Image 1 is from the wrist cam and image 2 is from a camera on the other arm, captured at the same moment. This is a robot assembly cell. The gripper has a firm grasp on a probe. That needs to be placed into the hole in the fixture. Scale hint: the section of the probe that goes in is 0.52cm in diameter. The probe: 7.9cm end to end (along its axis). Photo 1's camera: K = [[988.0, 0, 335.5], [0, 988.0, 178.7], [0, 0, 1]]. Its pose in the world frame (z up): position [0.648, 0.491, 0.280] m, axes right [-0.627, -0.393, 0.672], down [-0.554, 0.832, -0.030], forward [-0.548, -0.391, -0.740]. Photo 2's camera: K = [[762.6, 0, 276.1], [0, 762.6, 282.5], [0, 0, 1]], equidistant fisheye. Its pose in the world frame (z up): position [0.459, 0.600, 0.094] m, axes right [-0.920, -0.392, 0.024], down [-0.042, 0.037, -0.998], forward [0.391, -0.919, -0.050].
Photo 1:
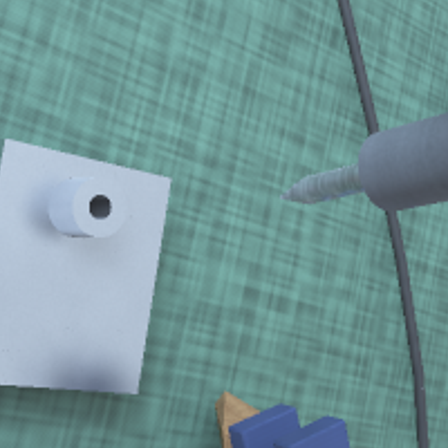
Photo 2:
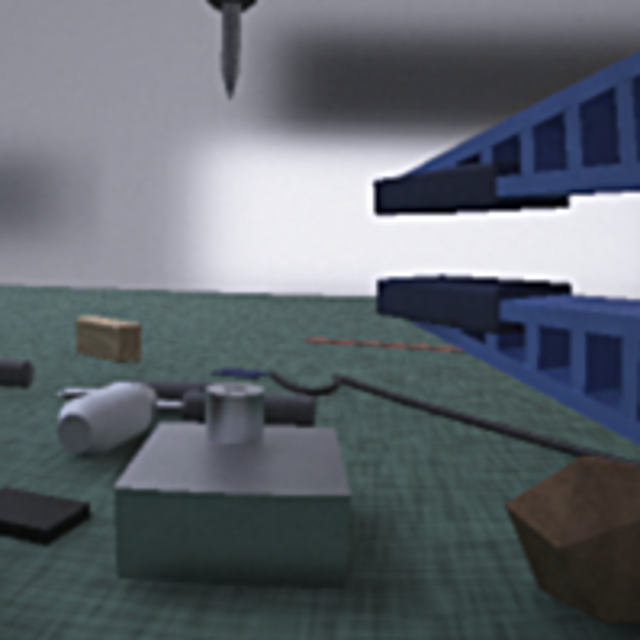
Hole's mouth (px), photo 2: (235, 389)
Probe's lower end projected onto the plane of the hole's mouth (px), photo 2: (223, 388)
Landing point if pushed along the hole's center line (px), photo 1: (89, 202)
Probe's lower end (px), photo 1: (281, 197)
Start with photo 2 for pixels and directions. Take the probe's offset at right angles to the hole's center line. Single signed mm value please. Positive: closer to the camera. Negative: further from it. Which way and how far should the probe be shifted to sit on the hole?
1
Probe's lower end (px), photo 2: (230, 98)
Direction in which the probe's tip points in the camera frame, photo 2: [0.00, 1.00, -0.08]
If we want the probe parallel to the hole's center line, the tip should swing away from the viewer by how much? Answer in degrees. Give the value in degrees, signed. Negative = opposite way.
+8
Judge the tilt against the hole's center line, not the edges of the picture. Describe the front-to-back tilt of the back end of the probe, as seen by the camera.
Leaning away from the camera
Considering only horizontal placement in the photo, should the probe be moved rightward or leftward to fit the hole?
It should be moved rightward.
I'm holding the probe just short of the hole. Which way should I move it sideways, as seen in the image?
Right.
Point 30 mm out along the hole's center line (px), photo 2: (237, 274)
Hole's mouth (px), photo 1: (100, 207)
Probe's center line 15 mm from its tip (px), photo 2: (230, 46)
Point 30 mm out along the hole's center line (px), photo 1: (165, 206)
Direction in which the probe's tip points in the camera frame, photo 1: [-0.66, 0.16, 0.73]
